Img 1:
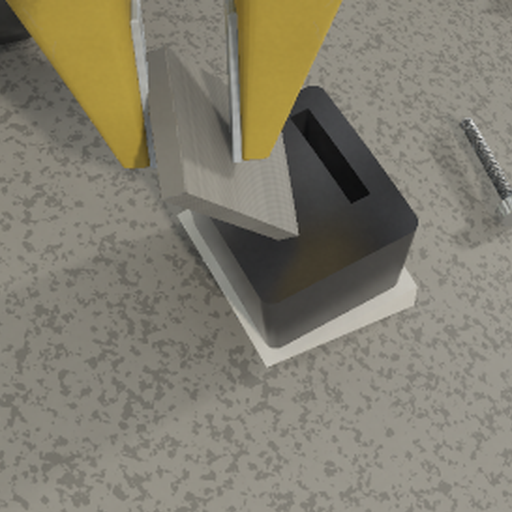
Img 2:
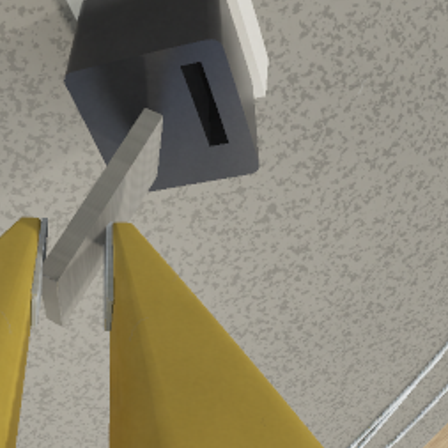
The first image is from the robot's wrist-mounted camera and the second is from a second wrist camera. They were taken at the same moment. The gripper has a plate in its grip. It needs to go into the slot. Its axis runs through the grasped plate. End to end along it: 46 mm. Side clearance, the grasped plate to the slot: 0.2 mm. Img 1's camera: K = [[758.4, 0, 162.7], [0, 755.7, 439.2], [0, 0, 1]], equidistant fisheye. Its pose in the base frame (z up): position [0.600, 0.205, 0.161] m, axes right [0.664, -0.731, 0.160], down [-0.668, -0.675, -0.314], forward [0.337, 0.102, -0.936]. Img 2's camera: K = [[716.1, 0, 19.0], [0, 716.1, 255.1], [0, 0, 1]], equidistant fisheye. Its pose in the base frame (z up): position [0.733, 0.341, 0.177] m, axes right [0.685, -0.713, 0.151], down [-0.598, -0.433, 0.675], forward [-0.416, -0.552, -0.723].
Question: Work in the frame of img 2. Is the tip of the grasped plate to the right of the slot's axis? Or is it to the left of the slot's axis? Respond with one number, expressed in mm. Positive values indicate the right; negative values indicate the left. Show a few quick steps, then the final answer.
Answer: Tip at (151, 143), slot at (205, 106)
Gap along the axis ≈ 6.0 mm
Pushed straight in, it lands at (152, 127)
Its miss has a component of 52.2 px to the left
Scale that way ≈ 4.16 px/mm
Offset = 52.2 / 4.16 = 12.5 mm
Final answer: -12.5

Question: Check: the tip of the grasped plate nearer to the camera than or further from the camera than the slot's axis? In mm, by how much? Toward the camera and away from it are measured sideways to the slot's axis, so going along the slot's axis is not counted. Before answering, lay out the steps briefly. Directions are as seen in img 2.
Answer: Img 2: tip at (151, 143), slot at (205, 106)
Img 1: tip at (279, 179), slot at (329, 154)
Let g be the gap along the axis, d the offset away from img 2's camera, and s the offset to the right in img 2
s ≈ -12.5 mm
In img 2 it looks 8.9 mm out along the axis: 0.63 g + 0.77 d + 0.05 s = 8.9
In img 1 it looks -6.2 mm out along the axis: 0.51 g - 0.82 d + 0.25 s = -6.2
Solving: g = 6.0 mm, d = 7.5 mm
Final answer: further, 7.5 mm

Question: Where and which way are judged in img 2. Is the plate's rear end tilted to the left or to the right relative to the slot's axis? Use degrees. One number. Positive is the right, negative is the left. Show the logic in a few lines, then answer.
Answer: Tip at (151, 143)
30 mm back along its center line: (89, 241)
If it were straight, that would be at (143, 239)
The difference has a component of 55.8 px to the left
At about 4.64 px/mm, that's 55.8 / 4.64 = 12.0 mm
Its rear end leans asin(12.0 / 30) = 24° that way, so its tip points to the right
Final answer: -24

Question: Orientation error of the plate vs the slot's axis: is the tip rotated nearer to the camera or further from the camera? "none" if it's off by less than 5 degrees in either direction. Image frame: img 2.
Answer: nearer

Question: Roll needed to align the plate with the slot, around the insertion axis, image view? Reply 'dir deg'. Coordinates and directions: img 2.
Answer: ccw 24

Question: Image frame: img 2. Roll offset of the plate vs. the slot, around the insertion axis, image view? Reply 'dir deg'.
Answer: cw 24

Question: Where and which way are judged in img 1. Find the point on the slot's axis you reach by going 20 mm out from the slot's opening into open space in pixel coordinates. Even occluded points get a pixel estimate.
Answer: (332, 103)

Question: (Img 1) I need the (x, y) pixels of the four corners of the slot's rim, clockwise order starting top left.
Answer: (289, 117), (308, 108), (370, 194), (351, 204)

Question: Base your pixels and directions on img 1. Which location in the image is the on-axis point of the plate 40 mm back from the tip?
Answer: (183, 130)

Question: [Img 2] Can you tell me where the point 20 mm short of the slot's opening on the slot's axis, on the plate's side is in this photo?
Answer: (206, 164)

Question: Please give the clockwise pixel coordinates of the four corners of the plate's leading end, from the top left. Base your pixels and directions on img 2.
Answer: (145, 107), (163, 115), (157, 175), (141, 168)

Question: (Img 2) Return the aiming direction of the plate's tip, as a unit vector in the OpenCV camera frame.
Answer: [0.53, -0.78, 0.33]

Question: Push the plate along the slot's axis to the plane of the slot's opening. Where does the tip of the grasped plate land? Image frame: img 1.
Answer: (280, 193)

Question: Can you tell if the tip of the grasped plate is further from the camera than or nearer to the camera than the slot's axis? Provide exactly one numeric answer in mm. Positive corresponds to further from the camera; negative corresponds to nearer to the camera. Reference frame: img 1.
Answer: -10.1

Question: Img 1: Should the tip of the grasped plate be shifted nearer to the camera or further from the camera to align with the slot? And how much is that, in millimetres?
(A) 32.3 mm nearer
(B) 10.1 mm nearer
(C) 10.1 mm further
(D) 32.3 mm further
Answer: C

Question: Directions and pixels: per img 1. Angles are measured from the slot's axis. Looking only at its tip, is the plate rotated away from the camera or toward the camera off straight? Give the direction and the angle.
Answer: Away from the camera, 16°

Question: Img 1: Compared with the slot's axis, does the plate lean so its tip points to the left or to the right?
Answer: right

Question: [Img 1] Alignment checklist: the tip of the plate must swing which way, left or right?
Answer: left
